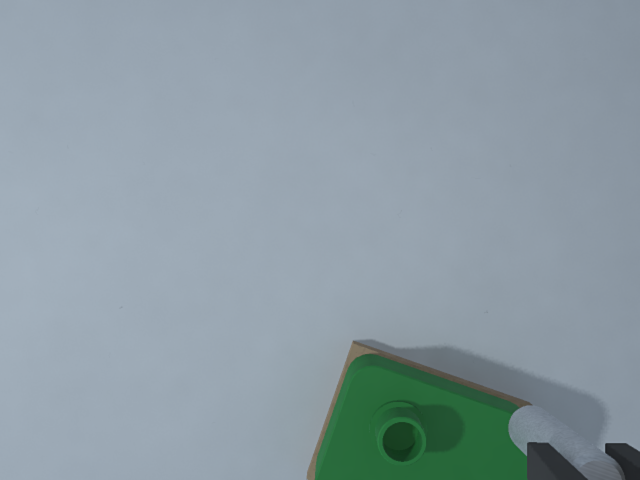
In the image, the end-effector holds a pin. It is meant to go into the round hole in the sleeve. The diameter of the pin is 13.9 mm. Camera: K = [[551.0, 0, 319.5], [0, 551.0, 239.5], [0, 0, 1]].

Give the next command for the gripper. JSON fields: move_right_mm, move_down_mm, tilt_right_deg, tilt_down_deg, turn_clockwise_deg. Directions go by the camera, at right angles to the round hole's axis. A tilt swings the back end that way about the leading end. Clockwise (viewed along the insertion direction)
{"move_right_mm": -35.8, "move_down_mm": 14.8, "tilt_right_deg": 0, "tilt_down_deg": 2, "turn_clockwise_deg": 0}
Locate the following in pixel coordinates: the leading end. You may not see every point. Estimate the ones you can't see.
[529, 426]
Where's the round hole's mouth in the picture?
[402, 441]
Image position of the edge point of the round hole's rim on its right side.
[422, 442]
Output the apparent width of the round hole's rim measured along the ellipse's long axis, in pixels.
40 px
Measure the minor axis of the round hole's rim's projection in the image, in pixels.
39 px
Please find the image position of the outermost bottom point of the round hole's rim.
[402, 461]
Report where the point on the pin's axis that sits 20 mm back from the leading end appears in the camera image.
[555, 449]
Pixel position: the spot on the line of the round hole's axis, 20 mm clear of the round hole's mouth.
[410, 465]
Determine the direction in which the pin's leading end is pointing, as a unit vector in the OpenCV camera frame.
[0.02, 0.04, 1.00]
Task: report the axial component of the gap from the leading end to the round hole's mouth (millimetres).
26.4 mm
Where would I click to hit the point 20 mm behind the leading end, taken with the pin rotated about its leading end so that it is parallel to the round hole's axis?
[555, 452]
